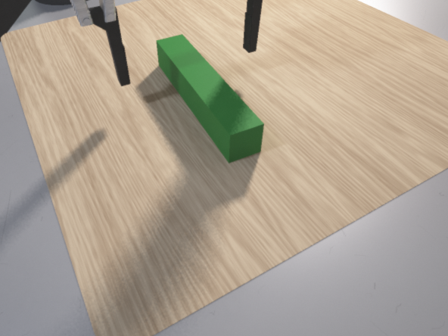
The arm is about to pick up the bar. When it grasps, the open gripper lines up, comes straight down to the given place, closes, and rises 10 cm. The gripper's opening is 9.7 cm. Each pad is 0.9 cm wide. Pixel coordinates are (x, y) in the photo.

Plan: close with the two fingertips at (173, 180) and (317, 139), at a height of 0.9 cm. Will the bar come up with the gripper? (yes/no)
no
